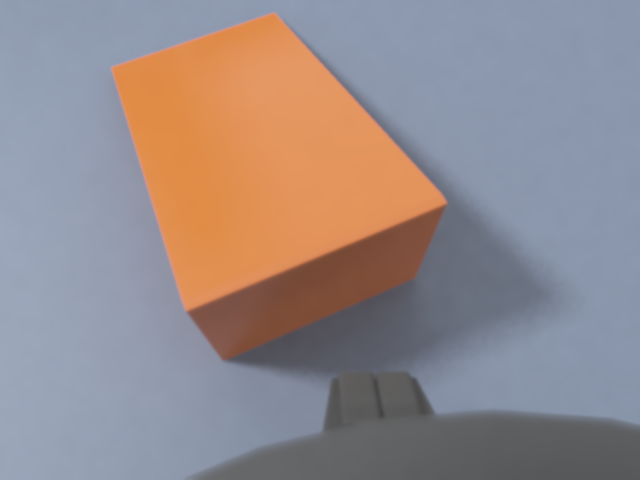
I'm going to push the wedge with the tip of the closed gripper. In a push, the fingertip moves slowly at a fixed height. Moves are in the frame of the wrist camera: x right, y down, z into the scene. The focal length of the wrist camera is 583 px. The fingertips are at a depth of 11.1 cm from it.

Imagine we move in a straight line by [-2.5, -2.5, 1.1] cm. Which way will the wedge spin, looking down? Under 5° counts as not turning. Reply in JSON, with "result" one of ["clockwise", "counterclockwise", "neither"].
{"result": "clockwise"}

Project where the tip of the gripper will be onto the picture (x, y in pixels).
[250, 263]

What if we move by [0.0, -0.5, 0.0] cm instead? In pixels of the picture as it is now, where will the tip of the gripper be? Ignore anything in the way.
[373, 370]

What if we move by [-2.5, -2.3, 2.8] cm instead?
[258, 270]

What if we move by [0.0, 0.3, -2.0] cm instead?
[385, 454]

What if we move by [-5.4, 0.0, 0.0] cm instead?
[91, 399]
